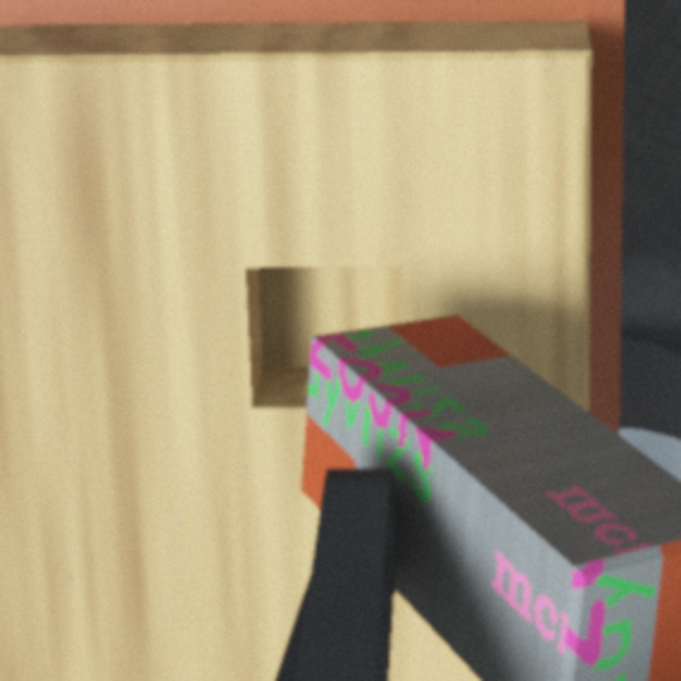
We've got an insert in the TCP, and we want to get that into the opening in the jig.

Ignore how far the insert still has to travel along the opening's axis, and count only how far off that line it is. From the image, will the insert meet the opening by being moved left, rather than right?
Yes

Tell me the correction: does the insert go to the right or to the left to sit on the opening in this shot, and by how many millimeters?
To the left, 5.2 millimeters

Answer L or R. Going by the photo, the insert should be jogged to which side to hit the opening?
L

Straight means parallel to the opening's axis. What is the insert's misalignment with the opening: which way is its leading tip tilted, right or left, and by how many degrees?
Left, 31 degrees

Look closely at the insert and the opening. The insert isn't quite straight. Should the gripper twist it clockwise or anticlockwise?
anticlockwise

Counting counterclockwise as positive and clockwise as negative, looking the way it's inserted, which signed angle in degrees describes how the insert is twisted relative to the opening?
-7°

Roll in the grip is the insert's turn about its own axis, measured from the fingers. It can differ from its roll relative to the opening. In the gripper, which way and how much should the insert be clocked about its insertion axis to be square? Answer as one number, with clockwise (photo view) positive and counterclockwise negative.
-7°

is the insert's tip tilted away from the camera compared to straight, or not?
yes
